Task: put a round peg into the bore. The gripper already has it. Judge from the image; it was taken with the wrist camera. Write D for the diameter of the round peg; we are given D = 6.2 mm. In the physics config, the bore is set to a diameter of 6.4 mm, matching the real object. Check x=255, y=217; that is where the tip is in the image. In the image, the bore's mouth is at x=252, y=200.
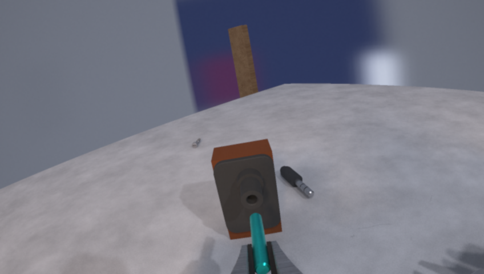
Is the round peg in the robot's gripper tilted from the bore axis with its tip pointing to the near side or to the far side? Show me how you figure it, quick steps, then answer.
If it were straight, the round peg would be seen about 36° from end-on
It's seen about 29° from end-on
Its rear end leans 36 - 29 = 7° to the near side, so its tip points to the far side
Final answer: far side

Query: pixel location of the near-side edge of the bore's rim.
x=251, y=195

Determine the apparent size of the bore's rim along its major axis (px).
11

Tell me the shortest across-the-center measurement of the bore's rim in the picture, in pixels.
9

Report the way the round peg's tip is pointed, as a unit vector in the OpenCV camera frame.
[-0.01, -0.18, 0.98]

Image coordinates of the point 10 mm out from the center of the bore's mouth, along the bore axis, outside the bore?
x=253, y=209

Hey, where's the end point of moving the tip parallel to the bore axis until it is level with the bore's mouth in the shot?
x=253, y=198

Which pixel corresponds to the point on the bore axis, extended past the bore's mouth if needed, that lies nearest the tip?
x=254, y=218
